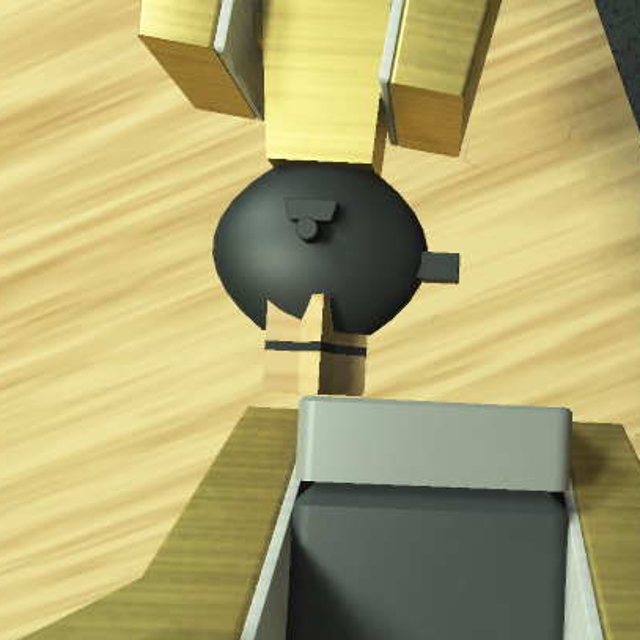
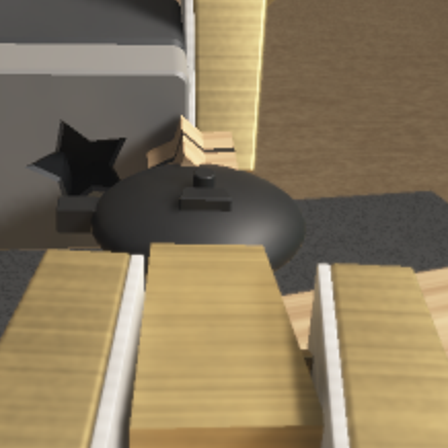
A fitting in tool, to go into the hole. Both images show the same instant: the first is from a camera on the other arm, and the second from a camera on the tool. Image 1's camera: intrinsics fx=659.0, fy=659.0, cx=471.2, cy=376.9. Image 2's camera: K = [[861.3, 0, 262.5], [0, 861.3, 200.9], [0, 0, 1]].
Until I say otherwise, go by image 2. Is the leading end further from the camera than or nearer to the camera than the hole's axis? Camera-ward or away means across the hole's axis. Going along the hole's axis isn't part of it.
Nearer
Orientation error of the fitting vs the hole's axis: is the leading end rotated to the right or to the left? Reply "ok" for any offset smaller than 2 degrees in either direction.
ok
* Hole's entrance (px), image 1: (437, 401)
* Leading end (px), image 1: (312, 394)
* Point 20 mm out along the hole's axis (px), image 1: (447, 198)
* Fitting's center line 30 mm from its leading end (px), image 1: (331, 79)
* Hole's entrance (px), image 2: (81, 166)
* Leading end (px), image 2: (192, 152)
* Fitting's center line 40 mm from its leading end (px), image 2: (223, 442)
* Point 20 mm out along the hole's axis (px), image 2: (69, 283)
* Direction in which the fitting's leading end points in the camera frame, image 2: [-0.12, -0.54, 0.83]
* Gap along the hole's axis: 0.2 mm
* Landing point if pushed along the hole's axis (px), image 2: (192, 151)
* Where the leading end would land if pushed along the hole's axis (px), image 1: (312, 395)
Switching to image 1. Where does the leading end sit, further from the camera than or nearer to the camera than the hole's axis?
Nearer
